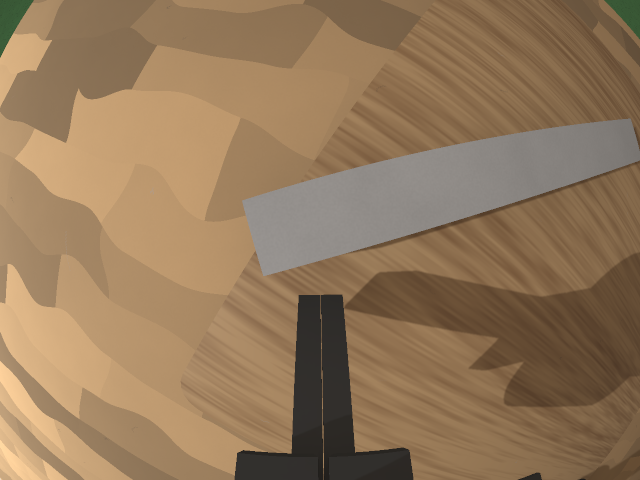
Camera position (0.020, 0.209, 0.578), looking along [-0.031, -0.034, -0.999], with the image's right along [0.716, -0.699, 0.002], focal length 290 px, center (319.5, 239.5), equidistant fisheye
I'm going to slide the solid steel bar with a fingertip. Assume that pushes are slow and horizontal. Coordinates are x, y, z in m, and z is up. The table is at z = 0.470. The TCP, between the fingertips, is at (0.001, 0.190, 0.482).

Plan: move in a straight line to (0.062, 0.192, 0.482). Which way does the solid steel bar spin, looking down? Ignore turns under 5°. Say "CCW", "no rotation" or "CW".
CW
